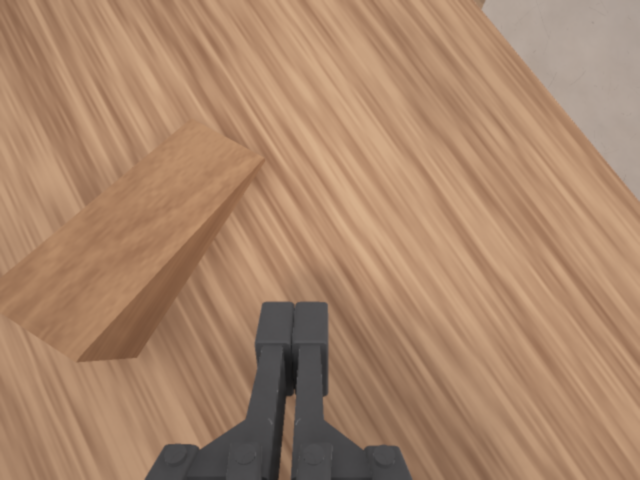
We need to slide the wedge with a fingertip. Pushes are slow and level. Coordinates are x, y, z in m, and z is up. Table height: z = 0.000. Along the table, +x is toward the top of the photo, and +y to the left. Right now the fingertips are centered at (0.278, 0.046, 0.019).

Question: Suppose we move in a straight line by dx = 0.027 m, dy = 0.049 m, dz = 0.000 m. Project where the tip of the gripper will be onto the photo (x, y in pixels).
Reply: (156, 249)

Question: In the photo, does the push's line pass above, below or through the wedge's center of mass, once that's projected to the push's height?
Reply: Above it

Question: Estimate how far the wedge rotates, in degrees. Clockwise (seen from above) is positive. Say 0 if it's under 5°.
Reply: -17

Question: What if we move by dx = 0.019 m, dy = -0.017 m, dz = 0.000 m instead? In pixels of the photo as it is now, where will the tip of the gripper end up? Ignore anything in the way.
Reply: (347, 273)
